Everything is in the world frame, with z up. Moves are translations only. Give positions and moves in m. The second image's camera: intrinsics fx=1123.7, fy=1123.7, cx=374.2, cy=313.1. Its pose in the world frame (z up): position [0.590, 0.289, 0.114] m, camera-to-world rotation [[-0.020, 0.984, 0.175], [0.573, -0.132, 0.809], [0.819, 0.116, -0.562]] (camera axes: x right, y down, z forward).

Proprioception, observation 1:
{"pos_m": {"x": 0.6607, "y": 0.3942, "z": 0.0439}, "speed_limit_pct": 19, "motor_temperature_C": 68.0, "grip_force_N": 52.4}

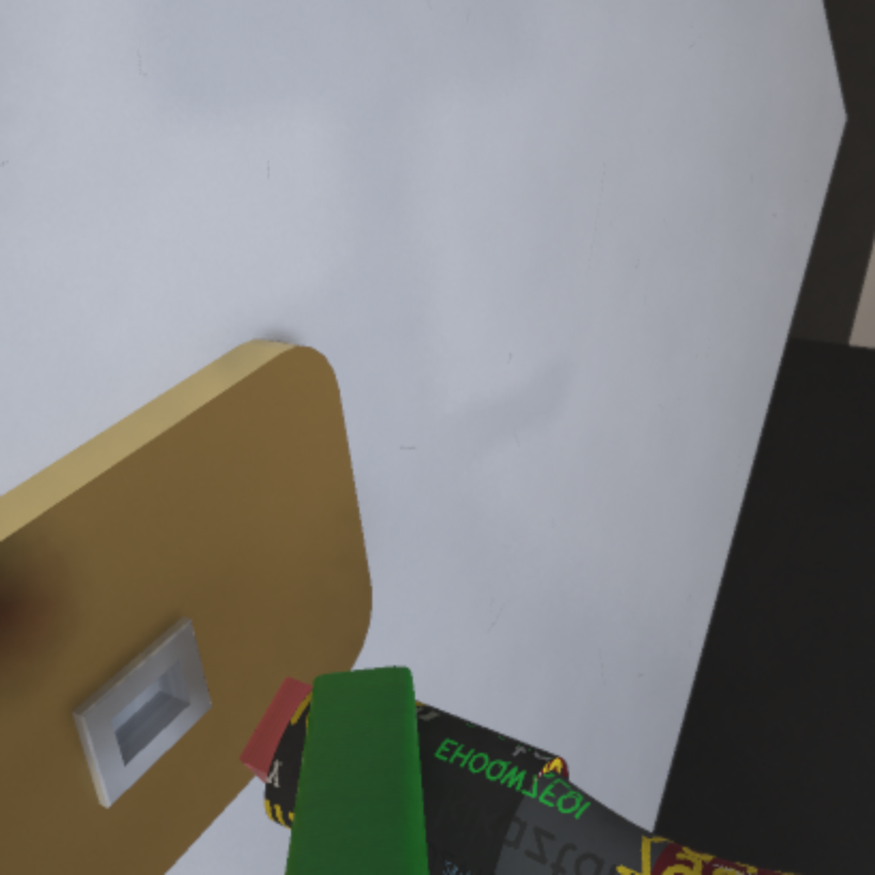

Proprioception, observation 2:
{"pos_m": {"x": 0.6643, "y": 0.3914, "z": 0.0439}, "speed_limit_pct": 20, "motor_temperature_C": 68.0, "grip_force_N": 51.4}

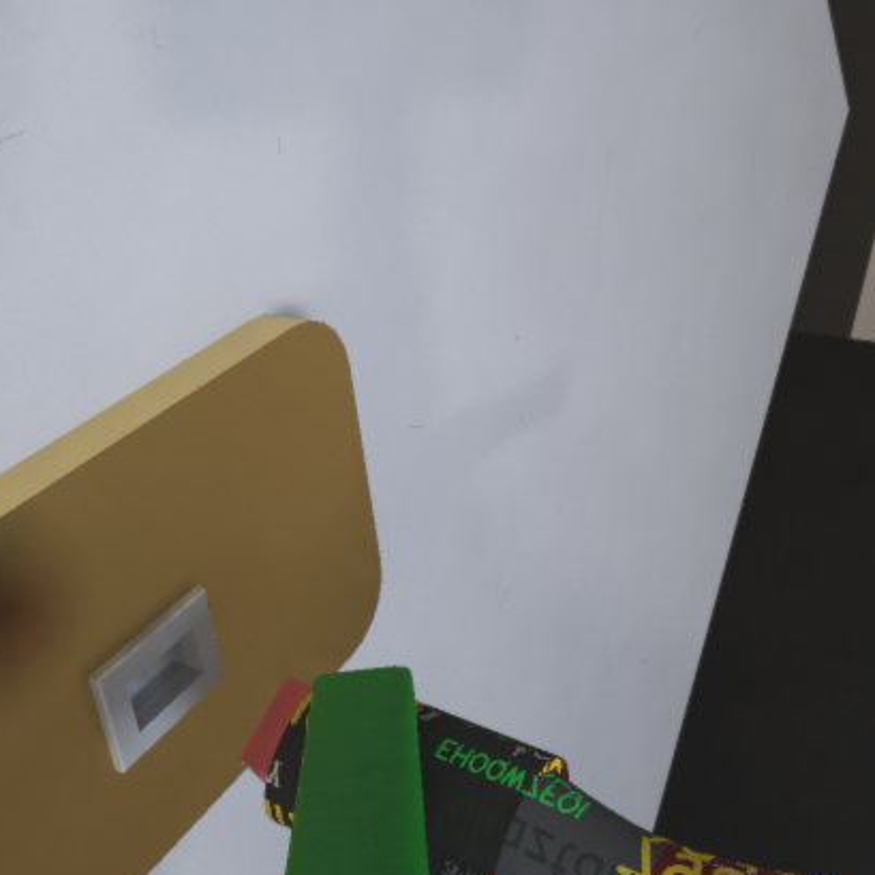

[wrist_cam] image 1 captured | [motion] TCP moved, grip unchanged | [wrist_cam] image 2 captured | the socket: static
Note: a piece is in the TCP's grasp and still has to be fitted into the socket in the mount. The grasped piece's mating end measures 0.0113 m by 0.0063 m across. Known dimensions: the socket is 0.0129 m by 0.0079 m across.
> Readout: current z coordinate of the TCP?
0.0439
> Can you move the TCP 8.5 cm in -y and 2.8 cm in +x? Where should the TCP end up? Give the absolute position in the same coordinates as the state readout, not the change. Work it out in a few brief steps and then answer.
Now at {"x": 0.6643, "y": 0.3914, "z": 0.0439}
Move by {"x": 0.0280, "y": -0.0850, "z": 0.0000}
x: 0.6643 + 0.0280 = 0.6923
y: 0.3914 - 0.0850 = 0.3064
z: 0.0439 + 0.0000 = 0.0439
Answer: {"x": 0.6923, "y": 0.3064, "z": 0.0439}
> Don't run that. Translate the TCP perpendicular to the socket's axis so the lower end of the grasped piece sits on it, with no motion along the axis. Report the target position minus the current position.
{"x": 0.0013, "y": 0.0025, "z": 0.0000}
